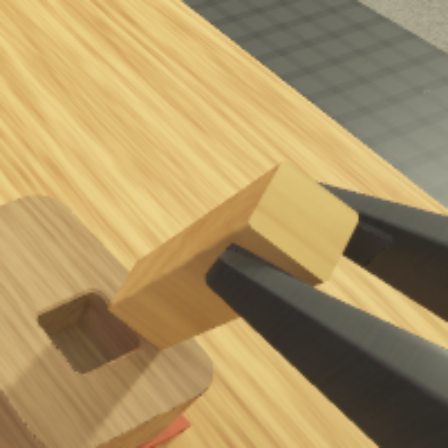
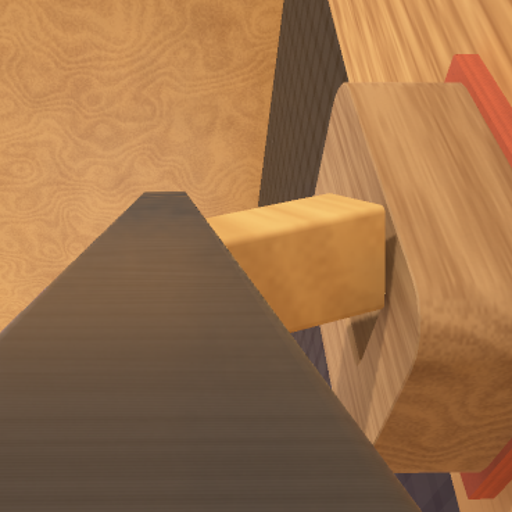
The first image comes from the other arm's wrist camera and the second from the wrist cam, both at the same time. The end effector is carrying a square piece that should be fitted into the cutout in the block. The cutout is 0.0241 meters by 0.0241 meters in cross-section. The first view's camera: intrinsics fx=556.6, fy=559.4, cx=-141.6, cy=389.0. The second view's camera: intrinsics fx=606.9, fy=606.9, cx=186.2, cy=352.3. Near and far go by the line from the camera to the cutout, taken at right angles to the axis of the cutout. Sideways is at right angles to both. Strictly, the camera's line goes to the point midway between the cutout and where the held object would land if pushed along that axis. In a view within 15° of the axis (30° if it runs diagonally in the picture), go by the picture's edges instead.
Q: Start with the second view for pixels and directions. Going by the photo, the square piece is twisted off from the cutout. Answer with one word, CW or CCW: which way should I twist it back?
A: CW
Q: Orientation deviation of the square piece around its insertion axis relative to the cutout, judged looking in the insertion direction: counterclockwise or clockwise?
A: counterclockwise
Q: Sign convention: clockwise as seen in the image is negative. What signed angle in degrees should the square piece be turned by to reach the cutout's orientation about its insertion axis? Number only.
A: -29
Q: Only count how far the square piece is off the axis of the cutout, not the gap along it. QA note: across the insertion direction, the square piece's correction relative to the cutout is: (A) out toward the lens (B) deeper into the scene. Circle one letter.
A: B
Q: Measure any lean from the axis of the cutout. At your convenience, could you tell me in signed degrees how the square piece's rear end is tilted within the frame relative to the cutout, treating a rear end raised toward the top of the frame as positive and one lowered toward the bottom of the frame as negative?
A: -12°
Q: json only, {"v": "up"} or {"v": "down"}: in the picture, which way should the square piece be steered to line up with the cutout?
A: {"v": "down"}
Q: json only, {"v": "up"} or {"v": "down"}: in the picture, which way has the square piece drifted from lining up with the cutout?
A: {"v": "up"}
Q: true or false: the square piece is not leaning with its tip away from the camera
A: false
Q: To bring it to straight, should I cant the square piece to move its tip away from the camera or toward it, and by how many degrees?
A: Tip toward the camera, 16°
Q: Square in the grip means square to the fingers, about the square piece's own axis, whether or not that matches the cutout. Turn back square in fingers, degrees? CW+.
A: +12°
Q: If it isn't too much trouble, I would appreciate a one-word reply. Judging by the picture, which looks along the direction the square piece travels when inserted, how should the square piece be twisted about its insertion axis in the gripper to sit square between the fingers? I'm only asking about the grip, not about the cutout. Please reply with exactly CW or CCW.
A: CW
